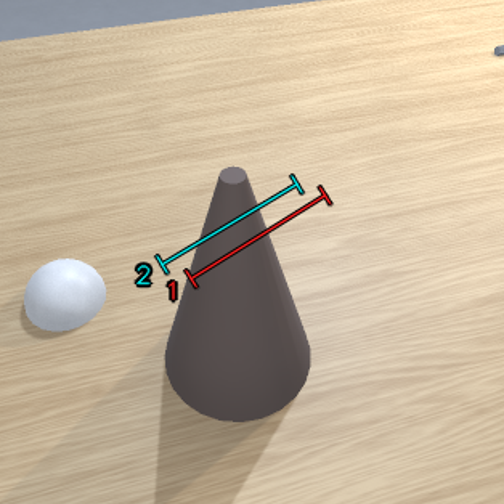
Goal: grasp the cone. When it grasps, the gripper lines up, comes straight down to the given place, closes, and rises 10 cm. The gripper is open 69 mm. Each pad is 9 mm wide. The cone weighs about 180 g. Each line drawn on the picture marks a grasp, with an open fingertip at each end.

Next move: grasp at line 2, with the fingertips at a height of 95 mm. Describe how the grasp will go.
It's held firmly, and lifts cleanly.
